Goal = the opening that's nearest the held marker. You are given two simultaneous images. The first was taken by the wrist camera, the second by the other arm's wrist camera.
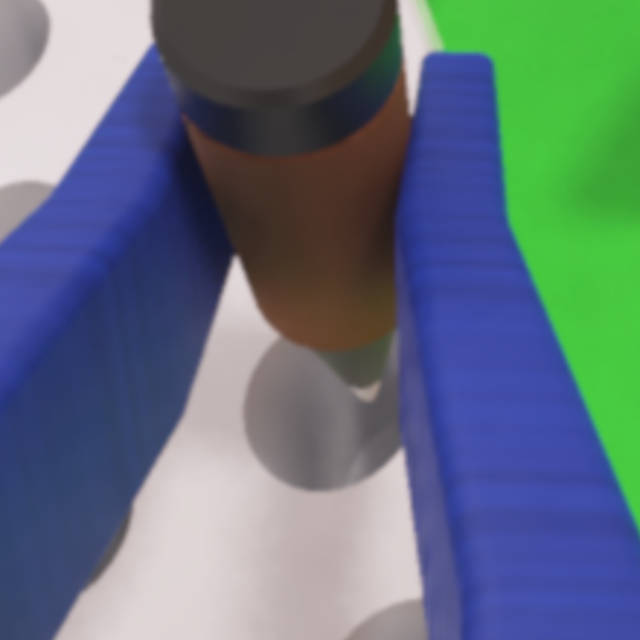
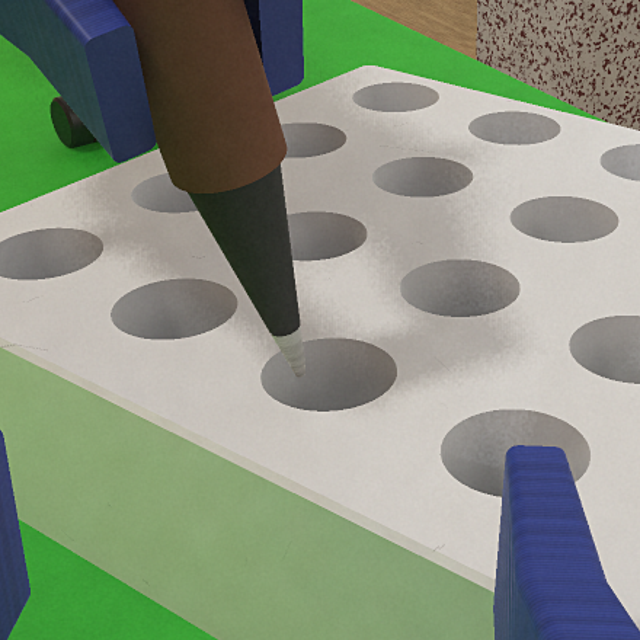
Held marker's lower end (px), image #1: (368, 394)
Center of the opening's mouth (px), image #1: (332, 397)
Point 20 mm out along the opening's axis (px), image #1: (279, 342)
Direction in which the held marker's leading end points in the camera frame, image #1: [-0.04, 0.53, 0.85]
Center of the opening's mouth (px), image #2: (329, 372)
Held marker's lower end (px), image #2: (300, 374)
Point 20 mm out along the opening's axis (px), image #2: (321, 269)
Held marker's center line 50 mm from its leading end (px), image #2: (208, 103)
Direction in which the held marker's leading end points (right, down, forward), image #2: [0.17, 0.73, 0.66]
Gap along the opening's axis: 1.4 mm
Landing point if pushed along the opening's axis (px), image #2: (301, 381)
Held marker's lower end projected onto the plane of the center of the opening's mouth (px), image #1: (371, 398)

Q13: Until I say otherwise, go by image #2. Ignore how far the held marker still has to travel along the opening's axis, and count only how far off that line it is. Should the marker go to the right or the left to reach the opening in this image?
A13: The right

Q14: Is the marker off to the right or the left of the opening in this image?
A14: The left

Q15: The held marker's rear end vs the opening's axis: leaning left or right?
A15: Left

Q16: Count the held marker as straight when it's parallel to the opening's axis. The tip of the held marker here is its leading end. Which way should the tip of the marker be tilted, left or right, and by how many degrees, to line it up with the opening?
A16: Left, 10.9 degrees

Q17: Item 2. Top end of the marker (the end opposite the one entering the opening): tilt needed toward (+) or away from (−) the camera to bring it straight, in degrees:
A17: -4.8°

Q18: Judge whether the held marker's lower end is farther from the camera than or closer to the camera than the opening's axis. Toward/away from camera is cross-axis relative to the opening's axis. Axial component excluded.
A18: Closer

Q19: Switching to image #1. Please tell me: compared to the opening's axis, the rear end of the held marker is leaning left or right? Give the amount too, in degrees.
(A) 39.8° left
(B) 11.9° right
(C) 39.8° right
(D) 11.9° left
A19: B

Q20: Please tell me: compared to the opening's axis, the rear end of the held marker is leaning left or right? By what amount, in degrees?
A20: Right, 11.9°
